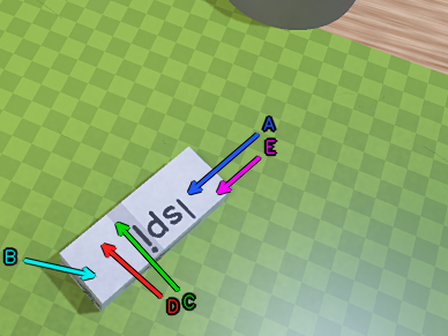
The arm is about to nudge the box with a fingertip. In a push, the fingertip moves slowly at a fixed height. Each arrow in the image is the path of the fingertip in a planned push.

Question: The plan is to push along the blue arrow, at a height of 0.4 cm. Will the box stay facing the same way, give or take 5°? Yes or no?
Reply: Yes
